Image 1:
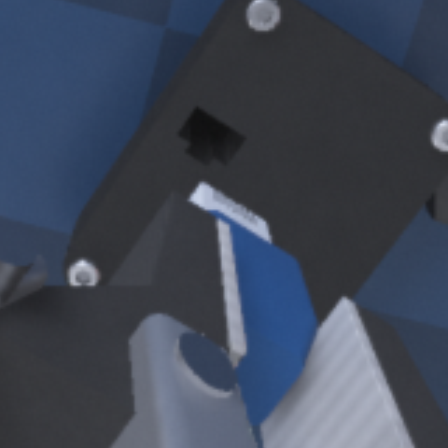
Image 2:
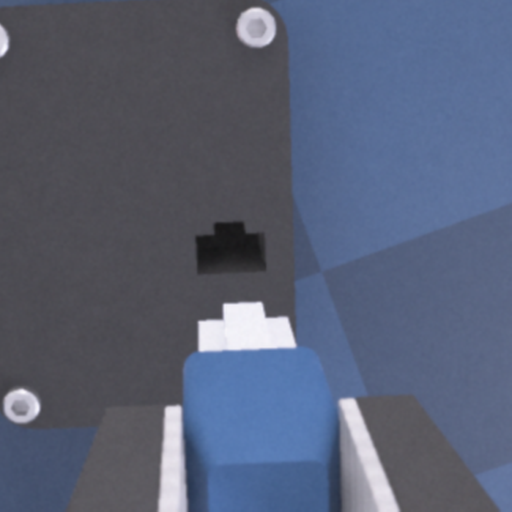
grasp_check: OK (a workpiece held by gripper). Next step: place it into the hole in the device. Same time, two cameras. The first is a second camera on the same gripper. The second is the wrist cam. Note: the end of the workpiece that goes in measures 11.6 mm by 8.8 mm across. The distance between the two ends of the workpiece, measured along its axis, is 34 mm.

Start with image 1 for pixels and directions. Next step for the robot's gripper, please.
It's lined up and straight, so push it straight in.
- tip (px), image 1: (221, 218)
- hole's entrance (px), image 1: (211, 136)
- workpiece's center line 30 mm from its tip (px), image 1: (237, 347)
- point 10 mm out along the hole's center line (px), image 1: (214, 155)
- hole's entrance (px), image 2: (230, 253)
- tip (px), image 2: (243, 342)
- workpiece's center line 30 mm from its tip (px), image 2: (265, 483)
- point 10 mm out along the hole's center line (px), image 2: (233, 273)
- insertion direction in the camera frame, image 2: [0.00, -0.16, 0.99]
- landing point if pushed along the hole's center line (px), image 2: (230, 253)
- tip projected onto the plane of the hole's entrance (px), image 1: (211, 136)
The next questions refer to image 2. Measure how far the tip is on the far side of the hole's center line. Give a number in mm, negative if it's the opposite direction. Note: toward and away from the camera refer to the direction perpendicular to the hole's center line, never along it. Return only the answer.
+0.1
